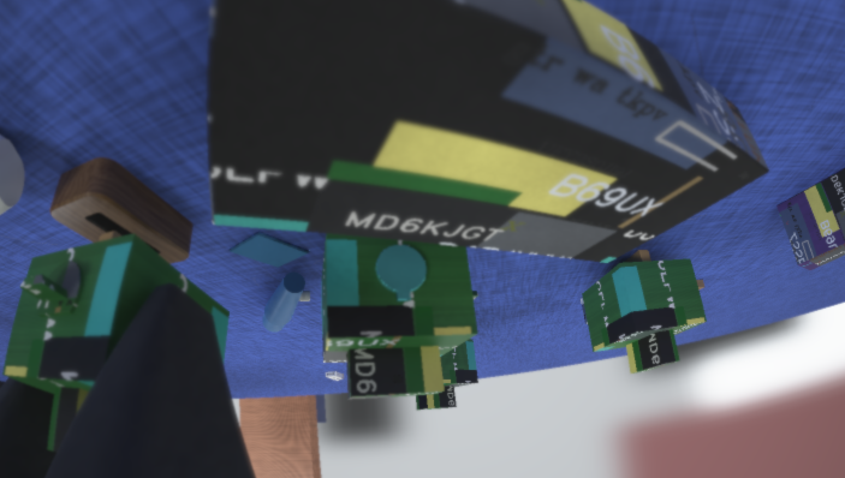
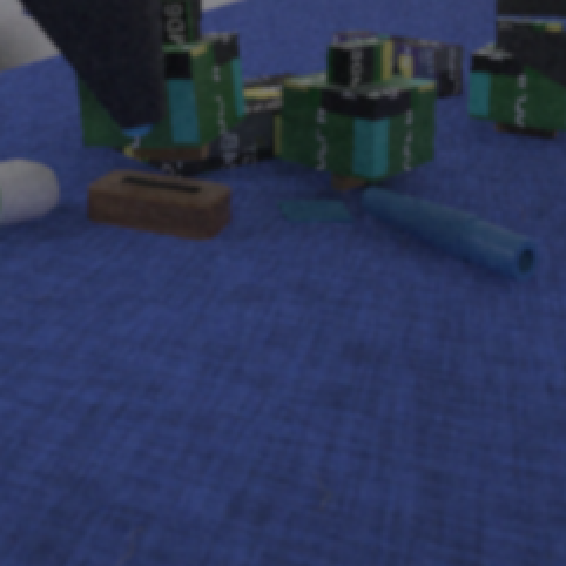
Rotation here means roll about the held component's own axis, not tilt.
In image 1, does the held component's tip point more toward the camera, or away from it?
away
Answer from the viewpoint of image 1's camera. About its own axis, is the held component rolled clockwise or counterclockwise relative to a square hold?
clockwise
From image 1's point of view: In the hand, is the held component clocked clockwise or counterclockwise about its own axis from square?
clockwise
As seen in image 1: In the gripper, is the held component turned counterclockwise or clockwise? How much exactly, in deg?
clockwise, 13 degrees
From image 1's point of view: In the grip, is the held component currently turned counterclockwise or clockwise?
clockwise
